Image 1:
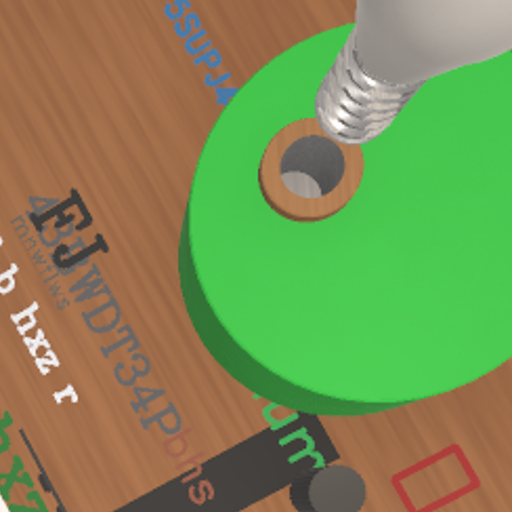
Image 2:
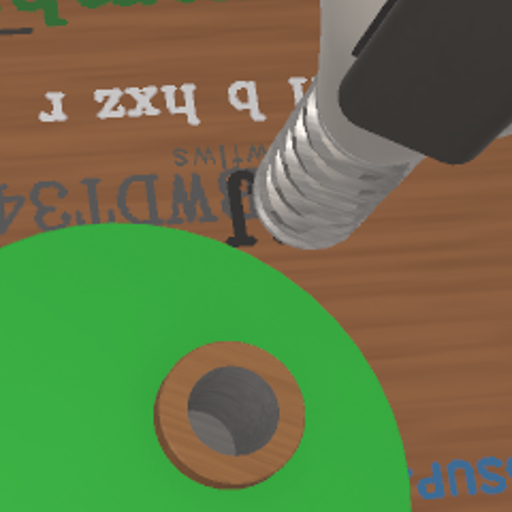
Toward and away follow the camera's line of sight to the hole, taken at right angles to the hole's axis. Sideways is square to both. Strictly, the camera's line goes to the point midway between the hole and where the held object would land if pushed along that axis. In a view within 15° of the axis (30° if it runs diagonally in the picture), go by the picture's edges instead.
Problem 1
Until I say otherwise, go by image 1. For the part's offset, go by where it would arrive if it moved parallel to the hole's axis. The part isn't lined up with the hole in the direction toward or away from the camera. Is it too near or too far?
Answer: Too near
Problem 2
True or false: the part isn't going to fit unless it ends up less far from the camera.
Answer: False
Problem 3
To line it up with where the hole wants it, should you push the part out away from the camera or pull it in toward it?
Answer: Push out
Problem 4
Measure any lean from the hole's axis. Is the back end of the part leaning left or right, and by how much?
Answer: Right, 4°
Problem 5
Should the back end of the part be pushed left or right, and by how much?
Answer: Left, 4°
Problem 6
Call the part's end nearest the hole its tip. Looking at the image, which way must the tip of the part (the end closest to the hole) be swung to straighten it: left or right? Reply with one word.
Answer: right
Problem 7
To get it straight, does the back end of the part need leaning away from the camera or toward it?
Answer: Toward the camera
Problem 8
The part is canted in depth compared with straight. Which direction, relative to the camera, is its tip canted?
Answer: Toward the camera
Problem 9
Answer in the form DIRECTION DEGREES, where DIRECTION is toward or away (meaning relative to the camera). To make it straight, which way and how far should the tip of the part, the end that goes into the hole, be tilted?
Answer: away 3
